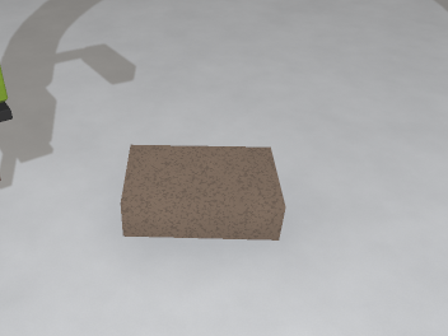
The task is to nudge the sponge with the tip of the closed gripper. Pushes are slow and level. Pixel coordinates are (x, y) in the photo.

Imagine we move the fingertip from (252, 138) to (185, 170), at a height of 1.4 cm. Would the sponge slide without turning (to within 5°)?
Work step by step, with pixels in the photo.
In the photo, it goes mostly left.
The center of mass is at (200, 189).
The push's line passes above the center of mass.
Pushing left, above the center of mass, turns it counterclockwise.
Answer: No
